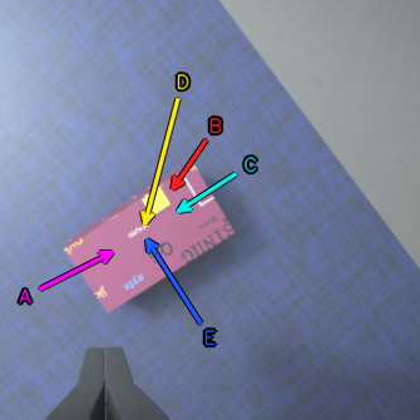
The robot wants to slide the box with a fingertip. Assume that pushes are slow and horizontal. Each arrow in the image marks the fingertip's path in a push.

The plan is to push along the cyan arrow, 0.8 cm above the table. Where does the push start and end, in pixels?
From [235, 174] to [179, 210]

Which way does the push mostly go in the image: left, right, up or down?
left

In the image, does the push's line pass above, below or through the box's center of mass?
Through it

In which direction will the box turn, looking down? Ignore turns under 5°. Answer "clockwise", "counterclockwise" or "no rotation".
no rotation
